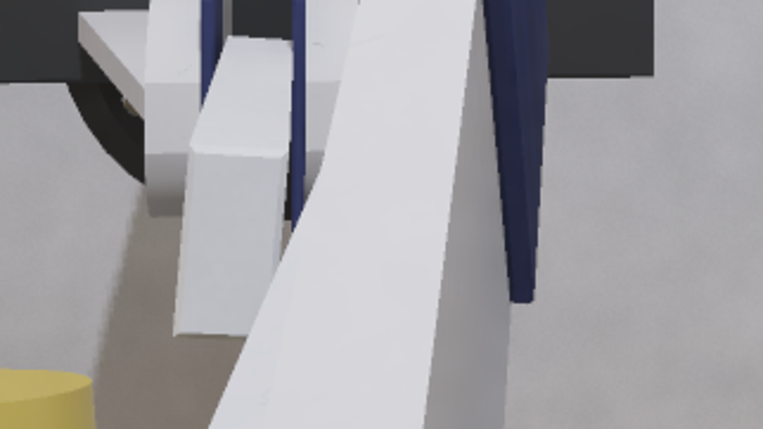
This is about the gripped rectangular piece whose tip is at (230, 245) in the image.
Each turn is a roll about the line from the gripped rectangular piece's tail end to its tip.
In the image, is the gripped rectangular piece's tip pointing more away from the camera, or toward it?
toward

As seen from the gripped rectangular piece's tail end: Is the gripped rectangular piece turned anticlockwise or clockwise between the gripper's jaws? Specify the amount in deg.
4.6° anticlockwise

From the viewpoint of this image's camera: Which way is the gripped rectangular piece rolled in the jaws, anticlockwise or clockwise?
clockwise
